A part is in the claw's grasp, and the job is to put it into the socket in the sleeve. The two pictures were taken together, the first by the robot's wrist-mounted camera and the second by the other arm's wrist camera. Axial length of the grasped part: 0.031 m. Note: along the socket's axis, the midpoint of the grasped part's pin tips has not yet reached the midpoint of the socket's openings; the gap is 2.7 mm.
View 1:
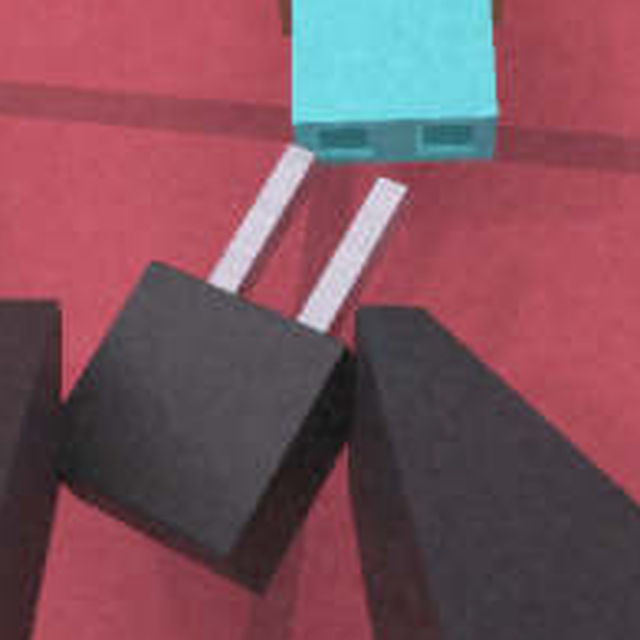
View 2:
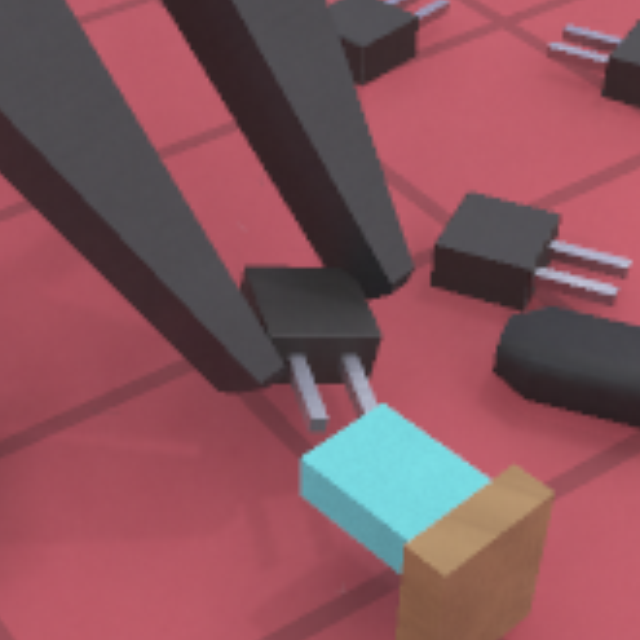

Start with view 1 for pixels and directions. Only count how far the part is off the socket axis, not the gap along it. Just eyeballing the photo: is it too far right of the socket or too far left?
It's too far left.
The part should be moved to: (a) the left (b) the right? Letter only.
b
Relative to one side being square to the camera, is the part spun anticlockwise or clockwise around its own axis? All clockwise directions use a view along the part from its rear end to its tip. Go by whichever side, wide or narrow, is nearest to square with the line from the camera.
Anticlockwise
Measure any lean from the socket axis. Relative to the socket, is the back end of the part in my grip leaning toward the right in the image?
No
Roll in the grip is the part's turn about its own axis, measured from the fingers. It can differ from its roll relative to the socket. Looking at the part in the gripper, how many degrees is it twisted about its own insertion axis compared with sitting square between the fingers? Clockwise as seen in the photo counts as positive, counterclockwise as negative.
-20°
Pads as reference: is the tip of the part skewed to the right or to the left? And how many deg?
Right, 29°
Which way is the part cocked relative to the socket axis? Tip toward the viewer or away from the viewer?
Toward
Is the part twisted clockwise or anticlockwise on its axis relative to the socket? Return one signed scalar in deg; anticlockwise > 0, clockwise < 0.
+12
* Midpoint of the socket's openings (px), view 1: [394, 141]
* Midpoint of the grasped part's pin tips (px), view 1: [350, 172]
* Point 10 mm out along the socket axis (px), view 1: [398, 261]
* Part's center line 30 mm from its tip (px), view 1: [152, 514]
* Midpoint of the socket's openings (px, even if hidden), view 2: [341, 448]
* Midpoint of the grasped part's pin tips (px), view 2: [345, 424]
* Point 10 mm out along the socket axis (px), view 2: [291, 411]
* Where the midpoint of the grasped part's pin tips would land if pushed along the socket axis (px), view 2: [359, 435]
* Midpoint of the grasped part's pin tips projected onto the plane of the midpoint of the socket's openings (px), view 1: [350, 141]
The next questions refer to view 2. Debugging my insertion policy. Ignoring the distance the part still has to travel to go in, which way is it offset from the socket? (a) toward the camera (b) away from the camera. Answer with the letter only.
b
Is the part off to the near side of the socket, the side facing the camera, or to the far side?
far
